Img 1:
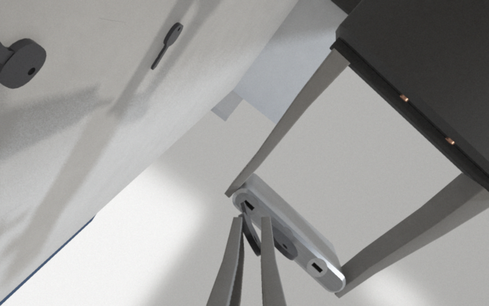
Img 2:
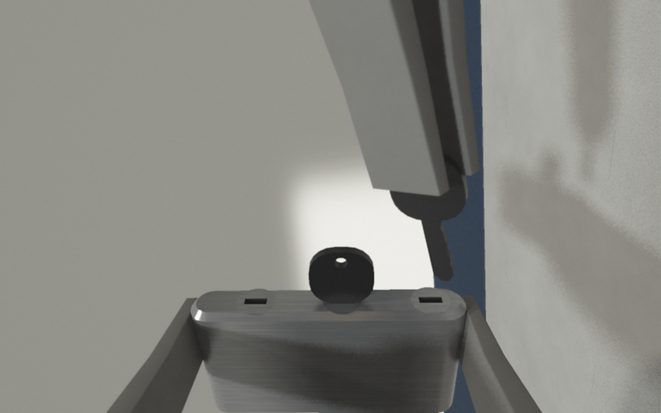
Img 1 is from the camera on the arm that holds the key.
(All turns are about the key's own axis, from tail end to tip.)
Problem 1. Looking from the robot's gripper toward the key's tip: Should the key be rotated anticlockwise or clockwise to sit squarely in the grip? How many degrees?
24 degrees clockwise
